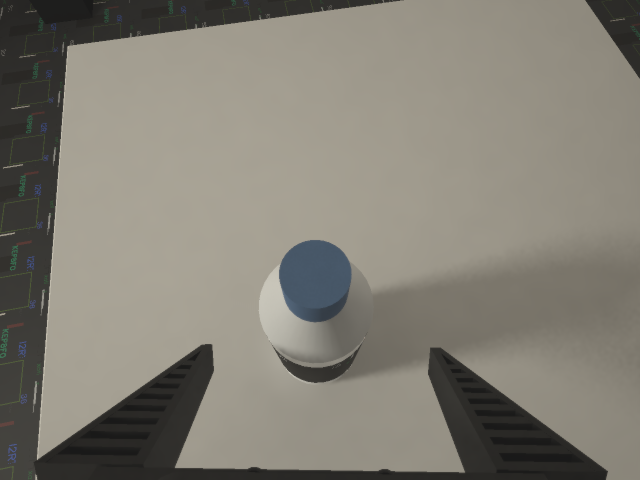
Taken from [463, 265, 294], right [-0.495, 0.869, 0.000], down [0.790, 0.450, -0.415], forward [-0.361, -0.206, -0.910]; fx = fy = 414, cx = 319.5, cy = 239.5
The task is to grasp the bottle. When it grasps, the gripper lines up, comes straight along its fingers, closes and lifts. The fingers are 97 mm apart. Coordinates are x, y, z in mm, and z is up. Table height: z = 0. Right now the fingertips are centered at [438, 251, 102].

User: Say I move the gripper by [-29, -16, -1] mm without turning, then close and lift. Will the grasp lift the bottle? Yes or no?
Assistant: Yes

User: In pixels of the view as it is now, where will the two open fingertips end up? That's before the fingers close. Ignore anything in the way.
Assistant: [221, 288] and [421, 291]
